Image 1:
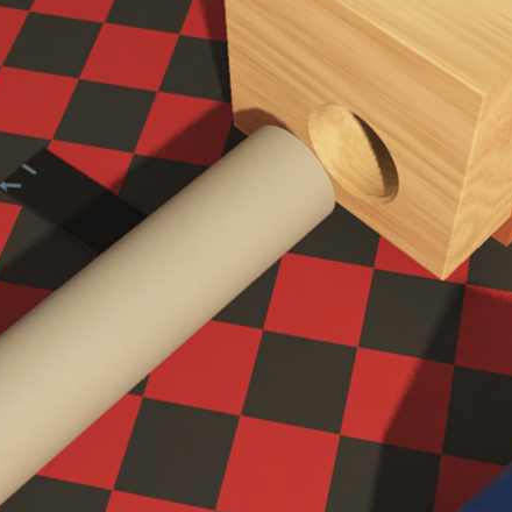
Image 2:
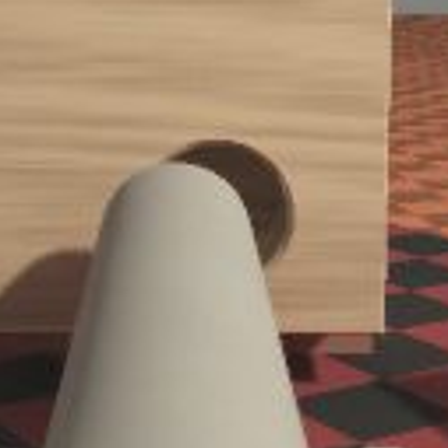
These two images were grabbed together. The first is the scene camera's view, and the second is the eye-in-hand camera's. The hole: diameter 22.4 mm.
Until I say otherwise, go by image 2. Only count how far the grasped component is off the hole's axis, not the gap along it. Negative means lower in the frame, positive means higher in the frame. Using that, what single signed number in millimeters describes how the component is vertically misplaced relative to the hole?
-0.7 mm

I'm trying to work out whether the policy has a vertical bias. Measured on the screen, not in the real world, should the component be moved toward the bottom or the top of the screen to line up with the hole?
Top

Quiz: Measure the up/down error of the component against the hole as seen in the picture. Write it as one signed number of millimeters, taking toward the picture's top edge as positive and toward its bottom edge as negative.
-0.7 mm

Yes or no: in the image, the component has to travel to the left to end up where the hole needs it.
No

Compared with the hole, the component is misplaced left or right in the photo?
Left

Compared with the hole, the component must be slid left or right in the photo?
Right
